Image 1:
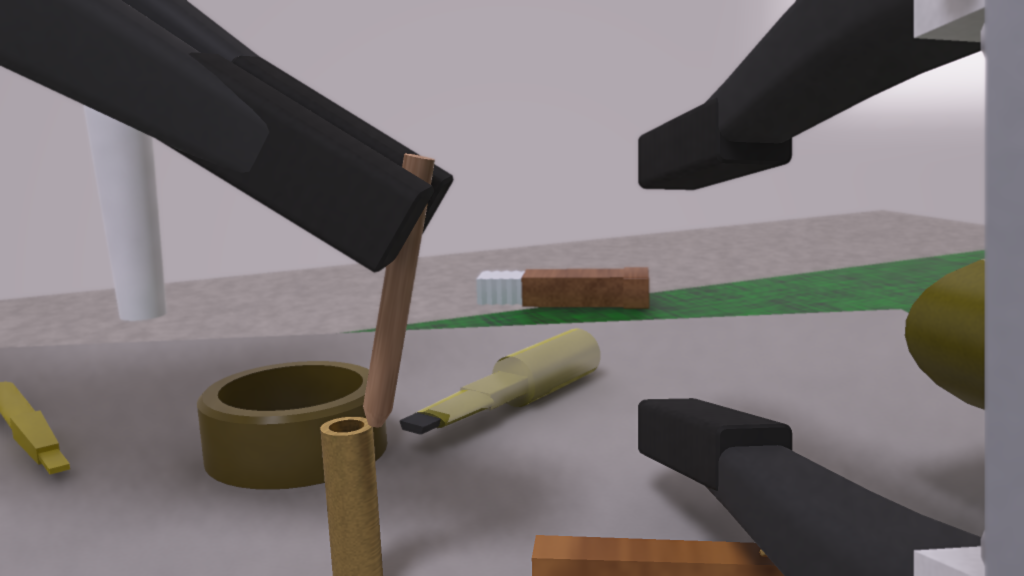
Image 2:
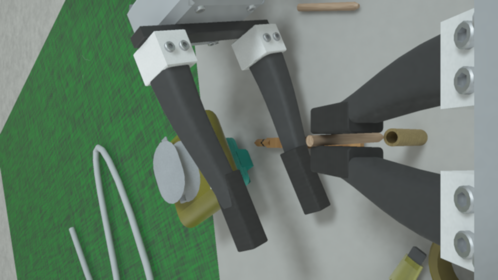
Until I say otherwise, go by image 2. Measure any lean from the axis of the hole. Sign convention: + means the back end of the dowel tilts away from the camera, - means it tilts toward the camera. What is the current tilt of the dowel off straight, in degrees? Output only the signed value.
+12

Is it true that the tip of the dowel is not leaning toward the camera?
No

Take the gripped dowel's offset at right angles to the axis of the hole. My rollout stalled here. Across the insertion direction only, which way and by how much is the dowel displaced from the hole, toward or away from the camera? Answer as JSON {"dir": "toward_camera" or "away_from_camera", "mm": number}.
{"dir": "away_from_camera", "mm": 4.6}

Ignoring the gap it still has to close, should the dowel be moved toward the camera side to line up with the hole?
Yes

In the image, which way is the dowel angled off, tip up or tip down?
Tip up

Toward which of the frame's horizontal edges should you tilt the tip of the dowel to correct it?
Toward the bottom edge

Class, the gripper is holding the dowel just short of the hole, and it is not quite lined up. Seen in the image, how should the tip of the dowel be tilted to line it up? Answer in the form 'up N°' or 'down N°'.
down 2°
